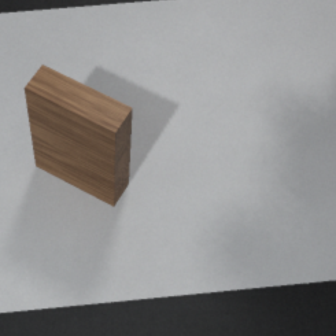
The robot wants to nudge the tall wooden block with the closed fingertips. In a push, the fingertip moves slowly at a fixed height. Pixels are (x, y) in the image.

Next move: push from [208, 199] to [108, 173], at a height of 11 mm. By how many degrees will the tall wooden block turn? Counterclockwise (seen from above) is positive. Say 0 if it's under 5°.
0
